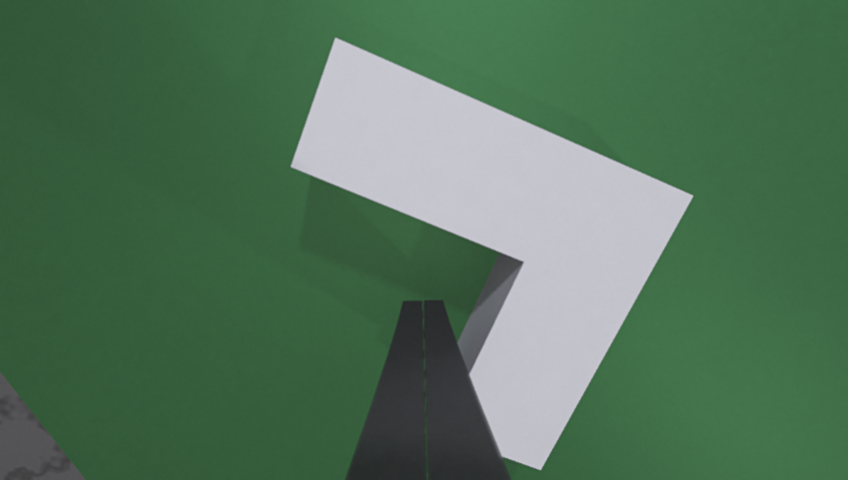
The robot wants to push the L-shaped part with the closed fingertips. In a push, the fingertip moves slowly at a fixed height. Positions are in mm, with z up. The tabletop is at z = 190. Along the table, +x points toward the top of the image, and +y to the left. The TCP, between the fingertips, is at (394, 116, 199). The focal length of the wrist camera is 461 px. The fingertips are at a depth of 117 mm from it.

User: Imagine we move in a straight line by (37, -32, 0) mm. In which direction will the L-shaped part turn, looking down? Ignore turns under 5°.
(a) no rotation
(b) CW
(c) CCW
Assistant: a

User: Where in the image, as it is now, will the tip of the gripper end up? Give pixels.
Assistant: (559, 186)

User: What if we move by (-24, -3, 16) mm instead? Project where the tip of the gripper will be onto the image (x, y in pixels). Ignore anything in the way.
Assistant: (436, 453)

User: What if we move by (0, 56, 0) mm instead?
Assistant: (201, 332)
